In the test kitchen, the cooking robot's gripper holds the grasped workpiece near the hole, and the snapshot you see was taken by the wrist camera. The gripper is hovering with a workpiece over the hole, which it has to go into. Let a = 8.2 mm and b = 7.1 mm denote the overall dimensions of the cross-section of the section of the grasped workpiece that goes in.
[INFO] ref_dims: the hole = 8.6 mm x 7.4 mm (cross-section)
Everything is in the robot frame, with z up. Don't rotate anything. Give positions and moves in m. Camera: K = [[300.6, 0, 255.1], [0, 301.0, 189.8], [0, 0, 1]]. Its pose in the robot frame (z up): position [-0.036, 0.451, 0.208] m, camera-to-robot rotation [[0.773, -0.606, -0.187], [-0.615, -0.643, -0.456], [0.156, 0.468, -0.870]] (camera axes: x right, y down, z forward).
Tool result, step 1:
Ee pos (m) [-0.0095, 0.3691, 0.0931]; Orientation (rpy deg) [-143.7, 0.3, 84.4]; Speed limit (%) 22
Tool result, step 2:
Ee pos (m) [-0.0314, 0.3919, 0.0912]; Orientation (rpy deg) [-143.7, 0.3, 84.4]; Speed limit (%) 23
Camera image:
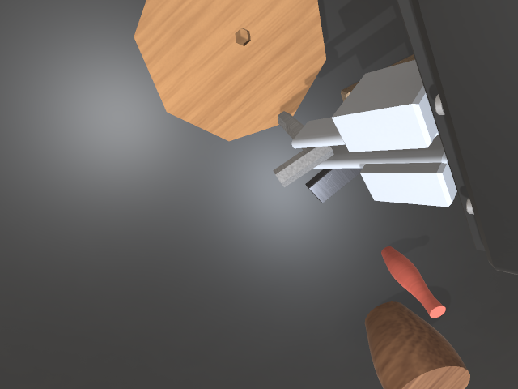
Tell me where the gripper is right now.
[-0.0314, 0.3919, 0.0912]
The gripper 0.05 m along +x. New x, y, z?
[0.0186, 0.3919, 0.0912]
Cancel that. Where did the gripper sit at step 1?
[-0.0095, 0.3691, 0.0931]
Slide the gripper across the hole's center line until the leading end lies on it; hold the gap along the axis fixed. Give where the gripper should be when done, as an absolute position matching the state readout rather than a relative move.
[-0.0229, 0.4360, 0.0912]
